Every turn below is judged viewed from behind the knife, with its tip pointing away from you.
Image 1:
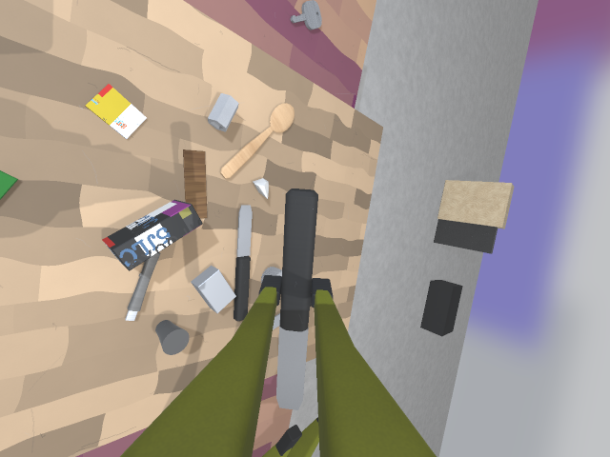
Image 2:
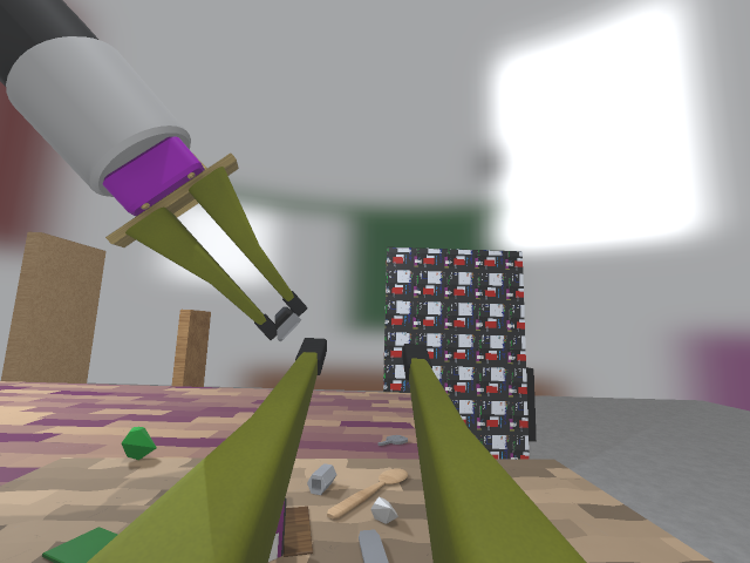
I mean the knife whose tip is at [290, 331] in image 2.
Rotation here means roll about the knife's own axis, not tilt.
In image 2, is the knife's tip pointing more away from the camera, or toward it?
Toward

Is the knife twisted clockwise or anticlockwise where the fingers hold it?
Clockwise
